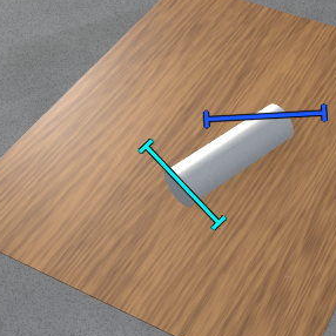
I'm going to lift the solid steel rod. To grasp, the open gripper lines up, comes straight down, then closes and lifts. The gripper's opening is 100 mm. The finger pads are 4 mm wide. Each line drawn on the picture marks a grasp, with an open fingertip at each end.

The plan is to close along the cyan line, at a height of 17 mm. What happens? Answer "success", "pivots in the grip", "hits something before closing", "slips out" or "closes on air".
pivots in the grip
